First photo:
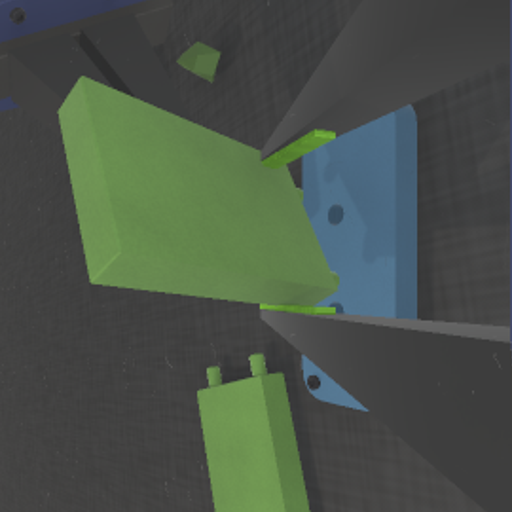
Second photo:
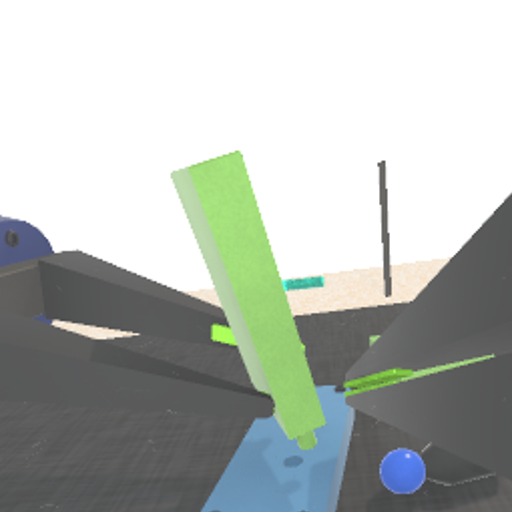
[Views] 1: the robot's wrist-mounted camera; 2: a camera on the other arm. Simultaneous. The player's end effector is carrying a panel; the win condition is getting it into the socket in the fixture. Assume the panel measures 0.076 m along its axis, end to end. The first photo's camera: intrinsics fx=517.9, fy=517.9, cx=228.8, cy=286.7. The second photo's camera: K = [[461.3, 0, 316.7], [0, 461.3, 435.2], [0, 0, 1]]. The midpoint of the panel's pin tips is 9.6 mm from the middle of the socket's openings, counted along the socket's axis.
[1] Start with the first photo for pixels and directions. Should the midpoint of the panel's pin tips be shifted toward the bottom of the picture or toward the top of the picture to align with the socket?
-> down
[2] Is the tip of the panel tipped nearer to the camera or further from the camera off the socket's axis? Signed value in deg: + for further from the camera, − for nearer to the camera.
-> +6.7
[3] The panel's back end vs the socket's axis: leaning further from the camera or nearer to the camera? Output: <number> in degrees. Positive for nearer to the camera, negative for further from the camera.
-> +6.7
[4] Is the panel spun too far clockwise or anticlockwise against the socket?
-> anticlockwise
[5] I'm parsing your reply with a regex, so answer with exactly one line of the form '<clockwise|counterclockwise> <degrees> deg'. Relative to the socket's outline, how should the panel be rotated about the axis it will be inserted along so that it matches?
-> clockwise 29.6 deg
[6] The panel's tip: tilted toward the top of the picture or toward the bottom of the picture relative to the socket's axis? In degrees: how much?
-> 6.6° down
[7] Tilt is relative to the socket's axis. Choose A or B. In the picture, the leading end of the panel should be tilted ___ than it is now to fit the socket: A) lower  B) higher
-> B
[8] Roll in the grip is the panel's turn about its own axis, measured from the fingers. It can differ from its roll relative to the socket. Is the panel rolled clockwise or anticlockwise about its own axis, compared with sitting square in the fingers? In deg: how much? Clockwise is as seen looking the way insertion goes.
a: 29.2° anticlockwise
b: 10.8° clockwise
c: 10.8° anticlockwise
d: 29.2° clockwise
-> a
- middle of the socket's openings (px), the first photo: (335, 263)
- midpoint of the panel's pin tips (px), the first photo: (314, 237)
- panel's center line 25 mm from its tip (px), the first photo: (258, 222)
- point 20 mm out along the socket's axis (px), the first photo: (288, 261)
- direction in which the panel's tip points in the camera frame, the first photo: [0.71, 0.10, 0.69]
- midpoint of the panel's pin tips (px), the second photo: (293, 423)
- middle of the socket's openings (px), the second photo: (302, 437)
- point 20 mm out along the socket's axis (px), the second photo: (293, 385)
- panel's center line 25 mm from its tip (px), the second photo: (268, 355)
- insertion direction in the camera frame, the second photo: [0.13, 0.86, 0.49]
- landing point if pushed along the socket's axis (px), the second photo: (297, 448)
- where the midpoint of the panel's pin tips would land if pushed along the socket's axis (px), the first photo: (336, 239)
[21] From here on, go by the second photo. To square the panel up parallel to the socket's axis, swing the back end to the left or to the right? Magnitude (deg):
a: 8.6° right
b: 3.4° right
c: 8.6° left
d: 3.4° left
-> a
